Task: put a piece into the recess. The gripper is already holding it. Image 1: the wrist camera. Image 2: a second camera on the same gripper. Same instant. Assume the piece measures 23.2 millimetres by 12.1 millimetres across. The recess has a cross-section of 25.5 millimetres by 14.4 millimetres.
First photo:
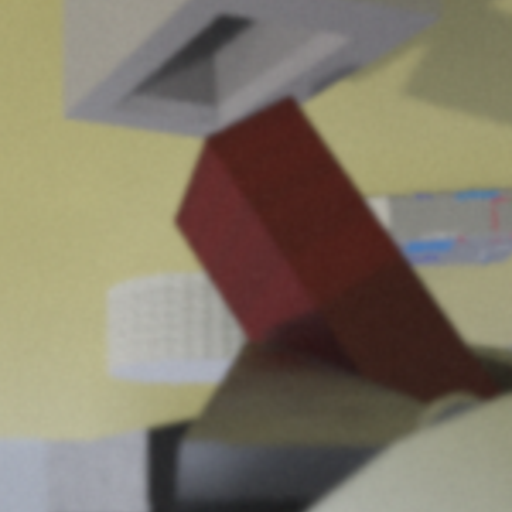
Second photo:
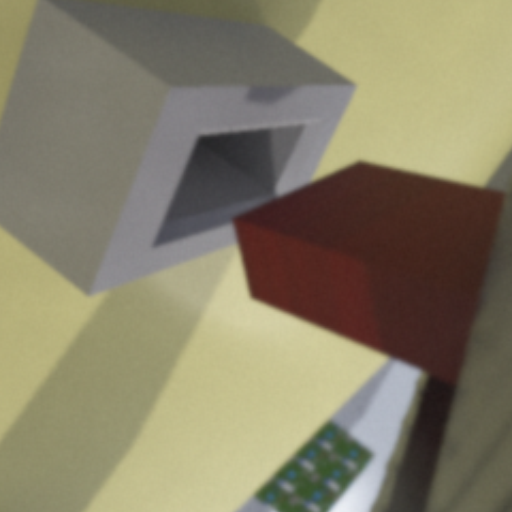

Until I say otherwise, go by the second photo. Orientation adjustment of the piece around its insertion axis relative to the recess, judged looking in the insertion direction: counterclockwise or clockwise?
clockwise

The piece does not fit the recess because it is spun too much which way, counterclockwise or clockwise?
counterclockwise

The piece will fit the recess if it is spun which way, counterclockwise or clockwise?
clockwise

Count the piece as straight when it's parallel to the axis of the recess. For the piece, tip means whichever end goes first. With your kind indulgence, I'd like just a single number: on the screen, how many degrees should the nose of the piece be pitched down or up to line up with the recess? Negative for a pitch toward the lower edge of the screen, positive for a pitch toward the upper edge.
+13°

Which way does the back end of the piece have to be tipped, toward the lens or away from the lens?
Away from the lens

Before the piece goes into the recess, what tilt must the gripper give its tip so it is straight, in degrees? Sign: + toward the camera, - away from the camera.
+27°

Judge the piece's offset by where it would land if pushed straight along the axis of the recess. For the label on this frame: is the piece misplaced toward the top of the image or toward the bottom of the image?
Bottom

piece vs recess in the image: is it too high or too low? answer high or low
low

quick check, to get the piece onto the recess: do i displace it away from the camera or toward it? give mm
away from the camera, 0.8 mm
